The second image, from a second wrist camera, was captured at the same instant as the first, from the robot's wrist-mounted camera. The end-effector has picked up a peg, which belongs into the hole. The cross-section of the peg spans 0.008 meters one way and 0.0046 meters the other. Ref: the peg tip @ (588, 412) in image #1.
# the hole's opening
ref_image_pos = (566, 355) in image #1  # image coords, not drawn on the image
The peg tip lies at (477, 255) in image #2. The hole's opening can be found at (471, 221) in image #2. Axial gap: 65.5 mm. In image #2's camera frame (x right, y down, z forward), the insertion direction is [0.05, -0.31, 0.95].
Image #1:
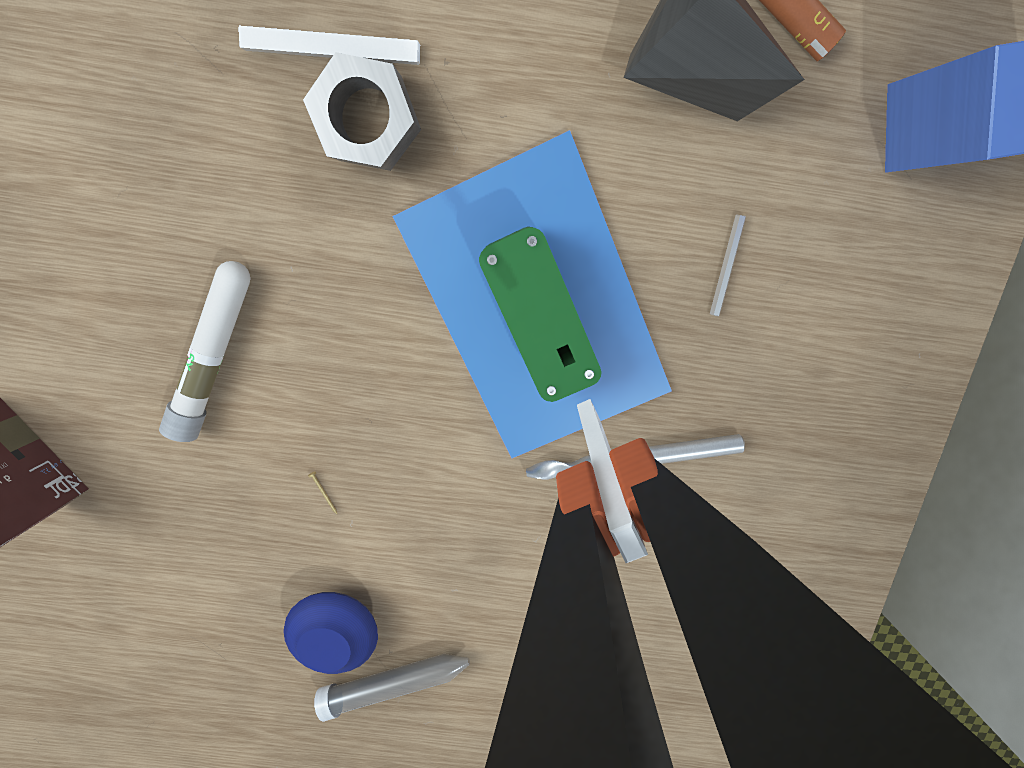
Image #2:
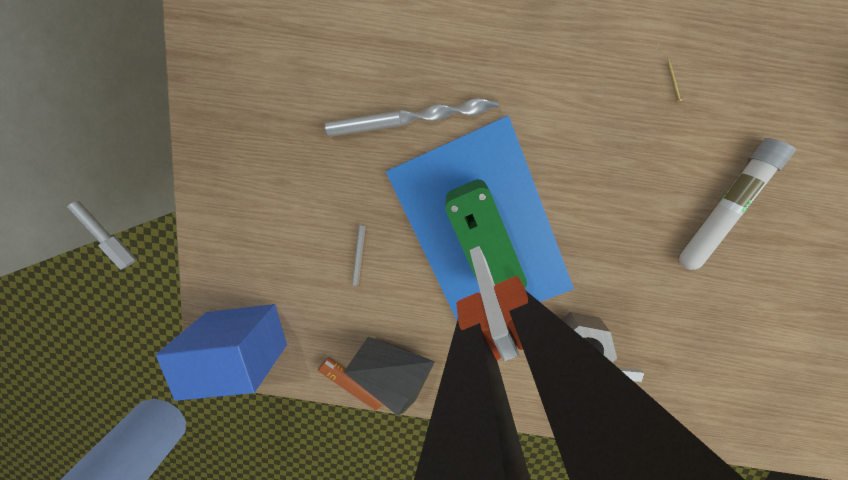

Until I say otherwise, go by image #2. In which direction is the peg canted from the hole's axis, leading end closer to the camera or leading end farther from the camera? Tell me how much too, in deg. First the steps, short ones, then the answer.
If it were straight, the peg would be seen about 21° from end-on
It's seen about 20° from end-on
Its rear end leans 21 - 20 = 1° closer to the camera, so its leading end points farther from the camera
=> Farther, 1°
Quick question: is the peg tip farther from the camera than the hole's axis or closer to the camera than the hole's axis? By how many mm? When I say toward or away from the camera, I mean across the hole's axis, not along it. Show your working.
Image #2: leading end at (477, 255), hole at (471, 221)
Image #1: leading end at (588, 412), hole at (566, 355)
Let g be the gap along the axis, d the offset away from image #2's camera, and s the offset to the right in image #2
s ≈ -0.1 mm
In image #2 it looks 15.3 mm out along the axis: 0.27 g + 0.96 d = 15.3
In image #1 it looks 19.2 mm out along the axis: 0.25 g - 0.95 d - 0.17 s = 19.2
Solving: g = 66.4 mm, d = -2.7 mm
=> Closer, 2.7 mm
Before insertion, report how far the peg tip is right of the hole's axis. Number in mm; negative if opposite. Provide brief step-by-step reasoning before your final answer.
Leading end at (477, 255), hole at (471, 221)
Gap along the axis ≈ 65.5 mm
Pushed straight in, it lands at (469, 217)
Its miss has a component of 0.2 px left
Scale that way ≈ 1.67 px/mm
Offset = 0.2 / 1.67 = 0.1 mm
=> -0.1
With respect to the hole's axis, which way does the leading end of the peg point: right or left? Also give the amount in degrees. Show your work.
Leading end at (477, 255)
50 mm back along its center line: (493, 306)
If it were straight, that would be at (489, 308)
The difference has a component of 4.8 px right
At about 3.09 px/mm, that's 4.8 / 3.09 = 1.6 mm
Its rear end leans asin(1.6 / 50) = 2° that way, so its leading end points left
=> Left, 2°
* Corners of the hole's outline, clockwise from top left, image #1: (556, 349), (567, 344), (575, 362), (564, 367)
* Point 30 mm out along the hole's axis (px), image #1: (573, 374)
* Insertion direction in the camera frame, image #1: [0.00, -0.28, 0.96]
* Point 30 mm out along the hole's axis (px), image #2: (474, 236)
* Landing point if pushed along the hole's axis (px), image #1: (567, 361)
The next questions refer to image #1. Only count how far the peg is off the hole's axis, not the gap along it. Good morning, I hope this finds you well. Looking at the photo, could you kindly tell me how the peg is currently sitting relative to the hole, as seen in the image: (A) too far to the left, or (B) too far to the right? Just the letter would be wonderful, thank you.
B
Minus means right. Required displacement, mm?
0.7 mm
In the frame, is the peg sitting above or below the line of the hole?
Below
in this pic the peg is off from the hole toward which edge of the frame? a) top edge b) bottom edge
b
